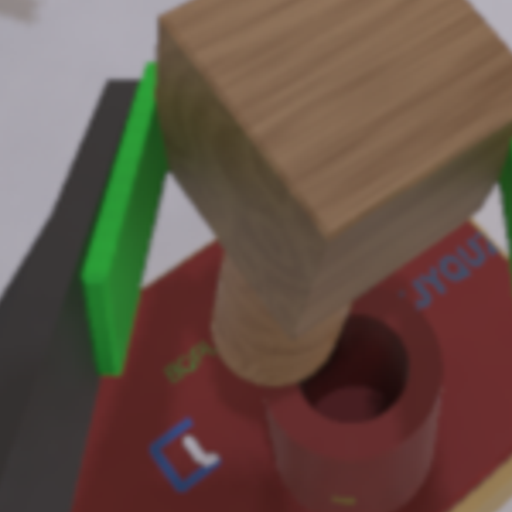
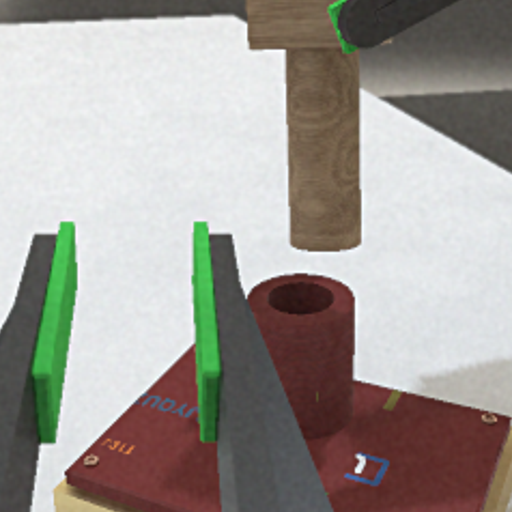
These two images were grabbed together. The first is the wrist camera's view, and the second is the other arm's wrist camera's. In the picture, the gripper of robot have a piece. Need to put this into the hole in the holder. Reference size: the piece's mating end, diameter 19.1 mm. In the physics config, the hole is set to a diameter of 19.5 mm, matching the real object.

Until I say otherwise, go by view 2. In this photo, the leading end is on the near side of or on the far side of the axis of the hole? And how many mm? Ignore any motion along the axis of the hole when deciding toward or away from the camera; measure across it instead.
Near side, 9.6 mm
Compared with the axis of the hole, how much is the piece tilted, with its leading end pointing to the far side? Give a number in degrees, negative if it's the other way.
-11
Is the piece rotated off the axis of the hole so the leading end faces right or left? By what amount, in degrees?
0°
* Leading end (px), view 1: (274, 323)
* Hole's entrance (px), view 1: (352, 367)
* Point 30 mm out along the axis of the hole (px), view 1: (350, 291)
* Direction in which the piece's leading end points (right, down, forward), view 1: [-0.22, 0.52, 0.82]
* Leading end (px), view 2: (325, 242)
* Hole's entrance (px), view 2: (300, 297)
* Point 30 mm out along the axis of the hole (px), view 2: (298, 201)
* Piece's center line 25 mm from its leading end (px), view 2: (323, 150)
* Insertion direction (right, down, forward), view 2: [0.05, 0.93, 0.38]
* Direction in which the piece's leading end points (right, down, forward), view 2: [0.04, 0.98, 0.20]
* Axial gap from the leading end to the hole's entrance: 21.9 mm
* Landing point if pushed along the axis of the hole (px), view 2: (325, 314)
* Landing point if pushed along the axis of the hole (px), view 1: (282, 376)
